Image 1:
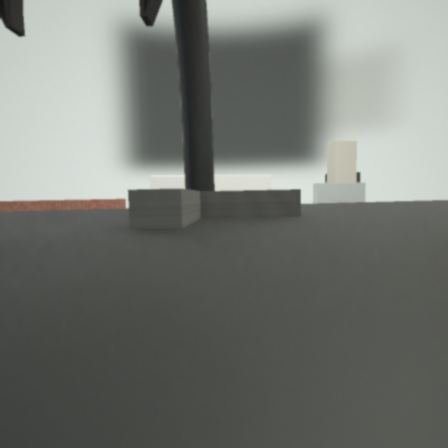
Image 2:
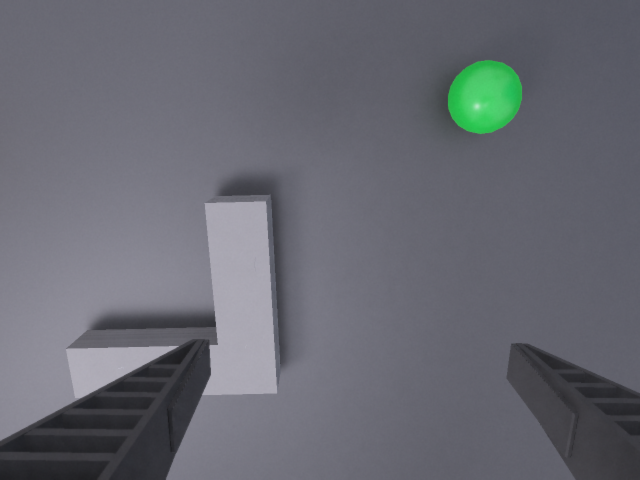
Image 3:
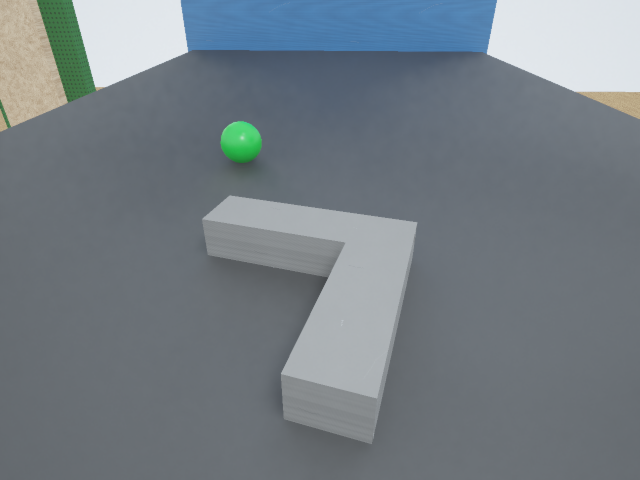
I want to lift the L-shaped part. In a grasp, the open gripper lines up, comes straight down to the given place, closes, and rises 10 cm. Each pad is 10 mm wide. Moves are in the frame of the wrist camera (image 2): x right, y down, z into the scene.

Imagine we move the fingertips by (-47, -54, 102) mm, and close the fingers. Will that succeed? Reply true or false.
true

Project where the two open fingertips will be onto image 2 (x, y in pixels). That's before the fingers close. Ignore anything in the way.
(166, 193) and (324, 195)

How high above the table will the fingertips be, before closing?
6 mm

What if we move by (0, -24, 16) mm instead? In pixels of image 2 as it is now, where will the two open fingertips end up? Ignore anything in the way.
(224, 261) and (485, 264)

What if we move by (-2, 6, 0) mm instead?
(201, 378) and (499, 382)

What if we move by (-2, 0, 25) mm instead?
(223, 335) and (467, 339)

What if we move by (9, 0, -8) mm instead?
(240, 366) and (562, 370)
